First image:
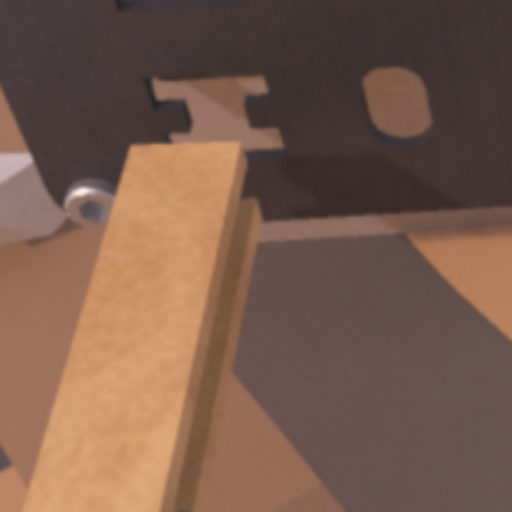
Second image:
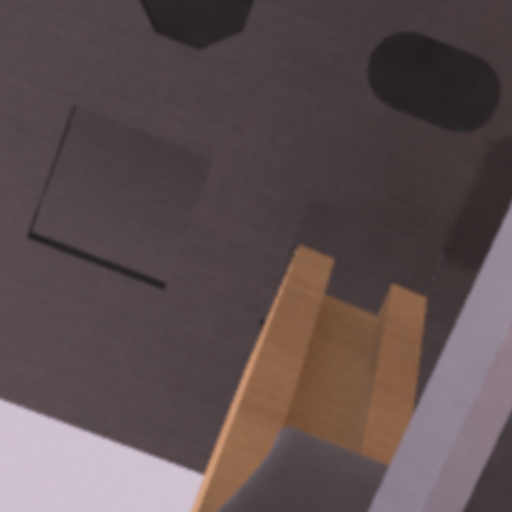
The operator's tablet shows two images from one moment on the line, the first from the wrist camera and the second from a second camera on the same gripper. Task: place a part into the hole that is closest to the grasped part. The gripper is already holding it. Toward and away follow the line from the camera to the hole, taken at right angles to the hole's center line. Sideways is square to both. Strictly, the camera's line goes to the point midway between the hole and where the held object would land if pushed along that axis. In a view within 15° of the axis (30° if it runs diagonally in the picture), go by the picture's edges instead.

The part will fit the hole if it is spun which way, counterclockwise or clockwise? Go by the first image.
counterclockwise
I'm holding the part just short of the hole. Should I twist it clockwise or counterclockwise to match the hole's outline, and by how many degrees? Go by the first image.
Counterclockwise, 2 degrees.
